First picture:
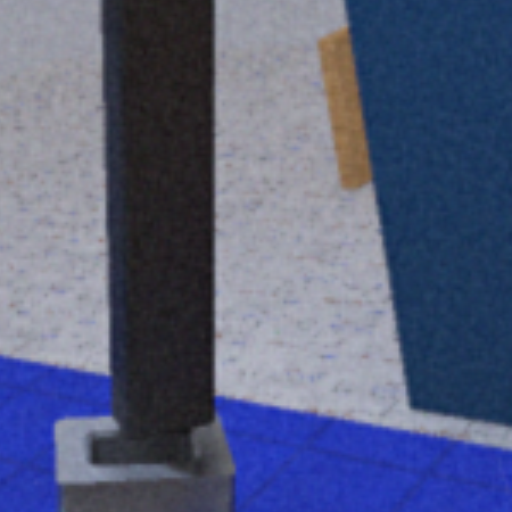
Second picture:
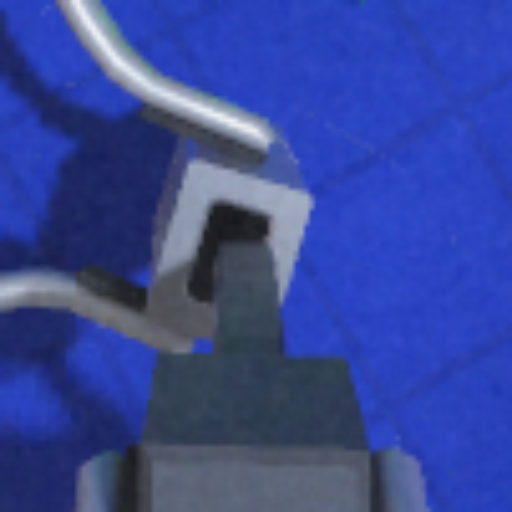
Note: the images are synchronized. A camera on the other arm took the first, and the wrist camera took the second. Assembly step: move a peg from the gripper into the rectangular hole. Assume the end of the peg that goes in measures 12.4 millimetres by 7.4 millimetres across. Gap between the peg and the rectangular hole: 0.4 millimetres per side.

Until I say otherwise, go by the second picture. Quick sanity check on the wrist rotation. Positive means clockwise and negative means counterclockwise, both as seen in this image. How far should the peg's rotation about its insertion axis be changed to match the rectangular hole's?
16°
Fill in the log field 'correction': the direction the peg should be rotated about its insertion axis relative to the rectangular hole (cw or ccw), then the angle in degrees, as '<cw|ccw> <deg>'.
cw 16
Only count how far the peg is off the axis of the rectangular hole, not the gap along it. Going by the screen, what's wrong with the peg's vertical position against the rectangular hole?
It's low
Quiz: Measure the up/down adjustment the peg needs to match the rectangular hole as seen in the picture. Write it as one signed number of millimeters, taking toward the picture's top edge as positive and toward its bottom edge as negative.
+3.9 mm
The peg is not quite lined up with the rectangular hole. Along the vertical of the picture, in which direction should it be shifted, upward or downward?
Upward
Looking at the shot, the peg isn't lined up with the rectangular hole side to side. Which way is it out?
Right
